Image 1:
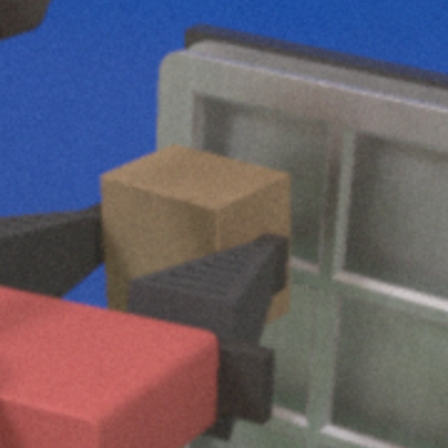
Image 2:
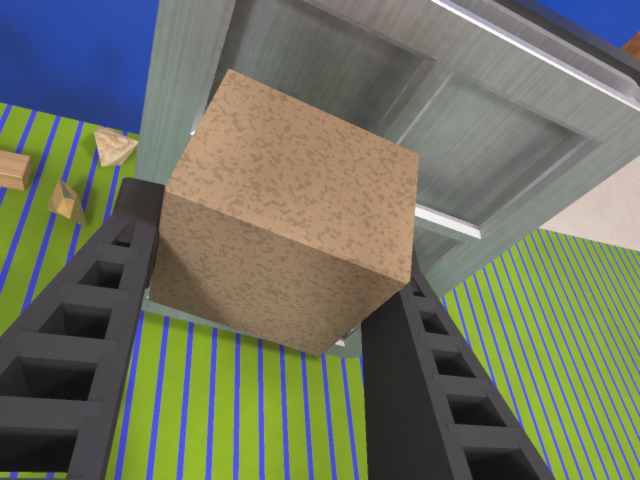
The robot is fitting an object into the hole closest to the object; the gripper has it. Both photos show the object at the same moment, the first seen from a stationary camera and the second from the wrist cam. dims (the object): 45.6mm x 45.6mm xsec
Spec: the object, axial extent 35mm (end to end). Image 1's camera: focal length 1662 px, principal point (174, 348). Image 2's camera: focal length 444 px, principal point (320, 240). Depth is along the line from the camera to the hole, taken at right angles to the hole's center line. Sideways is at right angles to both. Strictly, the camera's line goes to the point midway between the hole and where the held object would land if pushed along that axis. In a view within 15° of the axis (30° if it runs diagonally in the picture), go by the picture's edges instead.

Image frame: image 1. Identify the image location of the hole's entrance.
(256, 182)
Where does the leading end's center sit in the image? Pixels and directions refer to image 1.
(232, 226)
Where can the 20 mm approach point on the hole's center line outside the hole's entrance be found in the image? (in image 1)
(223, 199)
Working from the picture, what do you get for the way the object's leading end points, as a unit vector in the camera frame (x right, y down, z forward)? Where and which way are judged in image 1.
[0.64, -0.36, 0.68]
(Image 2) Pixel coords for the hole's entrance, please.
(302, 101)
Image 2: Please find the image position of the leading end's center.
(295, 176)
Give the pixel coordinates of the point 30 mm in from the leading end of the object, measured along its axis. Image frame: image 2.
(266, 272)
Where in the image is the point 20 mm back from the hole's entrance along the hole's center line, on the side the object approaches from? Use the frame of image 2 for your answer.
(295, 151)
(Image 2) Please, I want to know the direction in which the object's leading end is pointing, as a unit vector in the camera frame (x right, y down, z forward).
[0.18, -0.79, 0.59]
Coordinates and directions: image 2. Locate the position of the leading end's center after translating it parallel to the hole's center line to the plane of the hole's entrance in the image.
(302, 128)
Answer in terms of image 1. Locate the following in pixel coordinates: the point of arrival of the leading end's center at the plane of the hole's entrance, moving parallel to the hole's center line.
(263, 209)
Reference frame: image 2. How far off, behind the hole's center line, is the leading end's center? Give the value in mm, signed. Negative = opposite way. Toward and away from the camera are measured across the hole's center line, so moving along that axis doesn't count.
+9.1
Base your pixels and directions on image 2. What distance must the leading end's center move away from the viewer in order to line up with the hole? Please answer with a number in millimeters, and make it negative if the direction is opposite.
-9.1
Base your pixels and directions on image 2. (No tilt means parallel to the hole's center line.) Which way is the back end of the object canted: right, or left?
It's canted left.
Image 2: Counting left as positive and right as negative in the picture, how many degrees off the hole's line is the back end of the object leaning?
7°
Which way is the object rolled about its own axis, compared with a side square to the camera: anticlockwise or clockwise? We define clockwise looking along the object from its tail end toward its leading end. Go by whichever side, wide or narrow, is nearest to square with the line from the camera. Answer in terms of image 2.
clockwise
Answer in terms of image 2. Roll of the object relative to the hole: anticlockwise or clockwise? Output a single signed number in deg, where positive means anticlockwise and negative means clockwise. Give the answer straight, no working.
+2
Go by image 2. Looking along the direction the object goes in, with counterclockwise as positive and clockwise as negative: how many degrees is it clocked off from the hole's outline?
2°
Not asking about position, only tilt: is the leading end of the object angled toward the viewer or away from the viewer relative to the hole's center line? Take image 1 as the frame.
toward
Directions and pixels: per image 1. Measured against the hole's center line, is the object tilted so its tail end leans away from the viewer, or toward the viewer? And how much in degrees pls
away, 7 degrees
